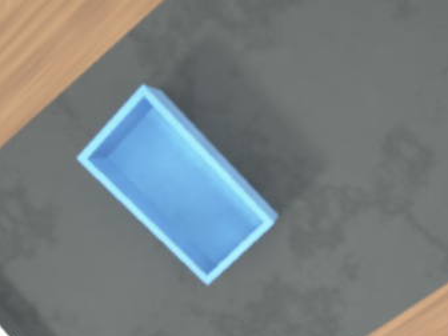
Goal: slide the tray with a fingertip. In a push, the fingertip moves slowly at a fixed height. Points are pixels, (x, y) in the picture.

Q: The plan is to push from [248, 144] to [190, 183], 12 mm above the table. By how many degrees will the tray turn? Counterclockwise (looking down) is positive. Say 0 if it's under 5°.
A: 0
